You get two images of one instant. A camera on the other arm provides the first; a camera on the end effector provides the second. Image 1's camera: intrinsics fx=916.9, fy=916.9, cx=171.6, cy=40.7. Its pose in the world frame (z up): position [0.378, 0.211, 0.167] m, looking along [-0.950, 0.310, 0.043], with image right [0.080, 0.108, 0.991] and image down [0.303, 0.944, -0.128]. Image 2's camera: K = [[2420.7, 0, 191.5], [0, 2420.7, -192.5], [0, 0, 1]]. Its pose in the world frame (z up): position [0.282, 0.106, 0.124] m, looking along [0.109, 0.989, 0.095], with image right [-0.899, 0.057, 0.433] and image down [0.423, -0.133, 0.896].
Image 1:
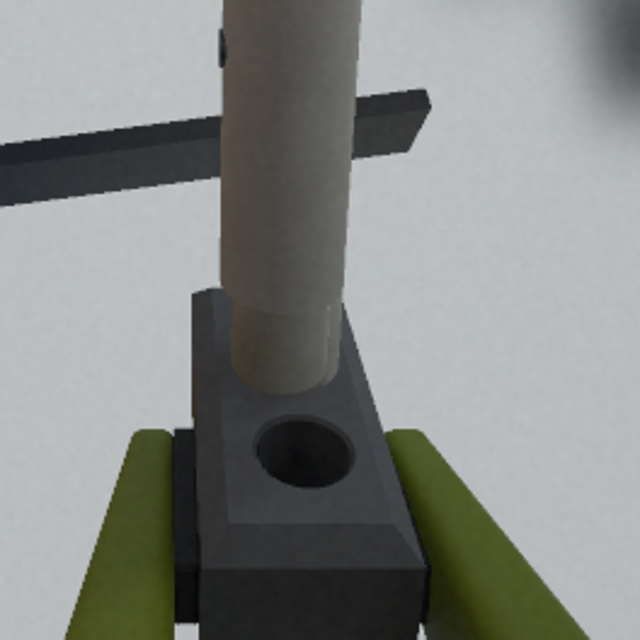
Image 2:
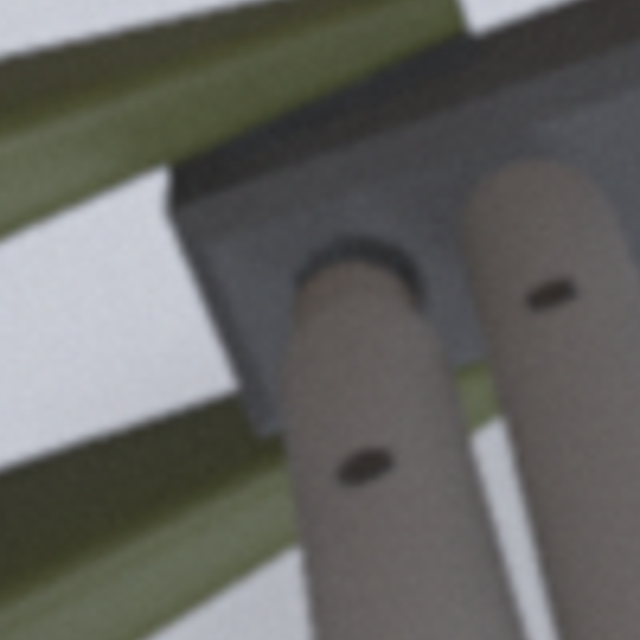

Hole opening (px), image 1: (303, 449)
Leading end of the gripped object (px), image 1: (278, 366)
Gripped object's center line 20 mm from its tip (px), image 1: (284, 171)
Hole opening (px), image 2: (359, 296)
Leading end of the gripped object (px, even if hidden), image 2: (352, 320)
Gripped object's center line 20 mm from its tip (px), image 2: (380, 457)
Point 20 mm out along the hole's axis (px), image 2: (376, 426)
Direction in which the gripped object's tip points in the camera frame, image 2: [-0.02, -0.21, 0.98]
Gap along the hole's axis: 10 mm
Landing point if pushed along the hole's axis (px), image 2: (345, 263)
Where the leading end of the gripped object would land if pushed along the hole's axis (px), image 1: (275, 449)
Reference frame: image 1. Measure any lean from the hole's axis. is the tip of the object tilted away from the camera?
no
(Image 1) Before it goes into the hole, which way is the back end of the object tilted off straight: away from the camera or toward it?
The back end is tilted 2° away from the camera.
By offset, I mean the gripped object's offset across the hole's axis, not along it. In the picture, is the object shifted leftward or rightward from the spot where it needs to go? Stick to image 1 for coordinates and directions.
It's shifted leftward.
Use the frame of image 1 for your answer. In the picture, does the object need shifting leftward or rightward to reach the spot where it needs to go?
It needs shifting rightward.
